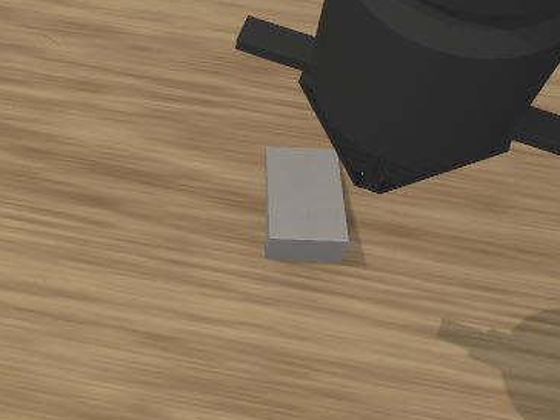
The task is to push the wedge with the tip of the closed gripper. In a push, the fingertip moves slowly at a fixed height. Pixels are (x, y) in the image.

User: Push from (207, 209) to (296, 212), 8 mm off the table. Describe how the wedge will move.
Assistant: It slides along with almost no turn.
